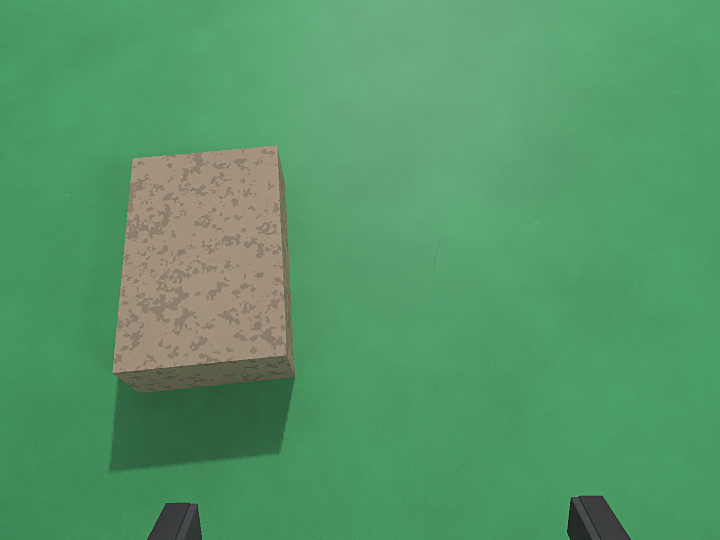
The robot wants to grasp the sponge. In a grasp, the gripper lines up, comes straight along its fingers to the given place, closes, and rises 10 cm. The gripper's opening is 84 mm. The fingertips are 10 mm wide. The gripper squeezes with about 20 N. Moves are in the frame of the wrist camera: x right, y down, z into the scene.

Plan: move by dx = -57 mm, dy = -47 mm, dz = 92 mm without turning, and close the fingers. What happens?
It's held firmly, and lifts cleanly.
